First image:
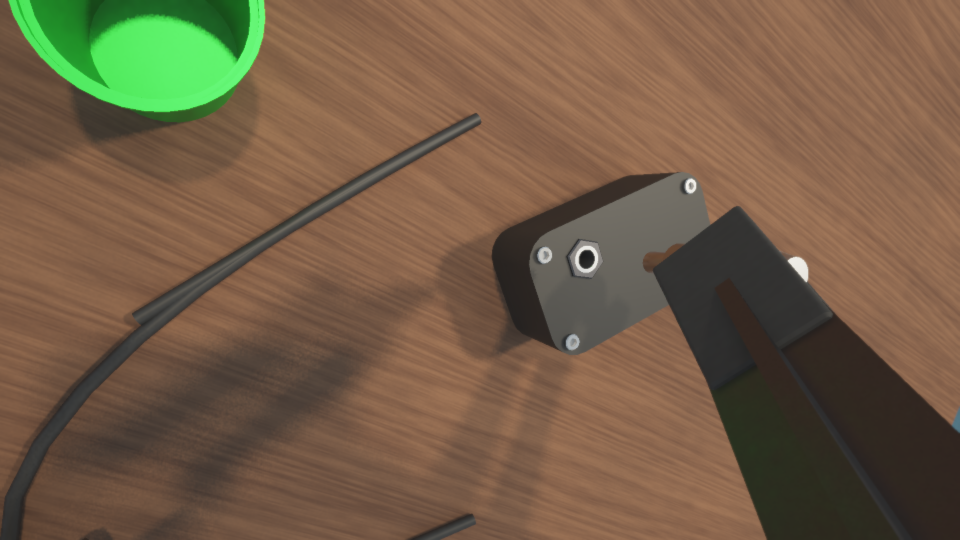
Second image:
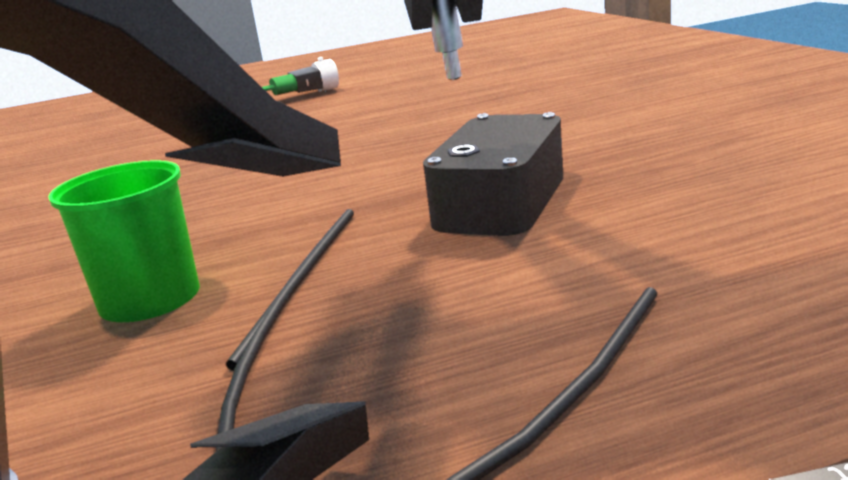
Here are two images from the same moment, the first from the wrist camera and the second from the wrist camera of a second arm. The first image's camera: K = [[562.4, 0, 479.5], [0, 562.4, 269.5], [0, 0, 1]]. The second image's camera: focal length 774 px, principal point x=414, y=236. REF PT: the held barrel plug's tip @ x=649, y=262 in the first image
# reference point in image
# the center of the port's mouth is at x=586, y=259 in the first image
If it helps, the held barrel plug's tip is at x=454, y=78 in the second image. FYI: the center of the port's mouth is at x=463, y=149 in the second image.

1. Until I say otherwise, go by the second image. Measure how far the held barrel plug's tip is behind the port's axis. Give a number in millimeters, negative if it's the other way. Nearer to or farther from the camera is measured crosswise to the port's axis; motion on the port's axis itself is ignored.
2.0
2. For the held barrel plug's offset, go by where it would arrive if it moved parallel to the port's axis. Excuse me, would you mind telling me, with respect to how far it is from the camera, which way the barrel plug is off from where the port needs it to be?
Too far from the camera
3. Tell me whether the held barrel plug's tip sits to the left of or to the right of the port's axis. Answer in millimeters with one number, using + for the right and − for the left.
-0.5
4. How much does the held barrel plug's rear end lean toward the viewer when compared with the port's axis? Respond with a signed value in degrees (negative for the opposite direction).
1
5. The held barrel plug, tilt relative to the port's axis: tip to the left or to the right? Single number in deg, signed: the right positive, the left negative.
4
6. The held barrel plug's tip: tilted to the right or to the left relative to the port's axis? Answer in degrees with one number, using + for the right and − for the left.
4
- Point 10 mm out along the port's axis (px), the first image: x=607, y=262
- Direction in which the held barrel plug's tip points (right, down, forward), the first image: [-0.35, -0.07, 0.93]
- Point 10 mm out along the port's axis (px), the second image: x=460, y=123
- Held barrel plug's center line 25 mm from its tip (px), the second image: x=441, y=8
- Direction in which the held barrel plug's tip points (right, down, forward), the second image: [0.20, 0.90, 0.40]
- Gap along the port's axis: 25.9 mm
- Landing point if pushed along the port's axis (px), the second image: x=461, y=147
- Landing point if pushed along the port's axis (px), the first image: x=590, y=253
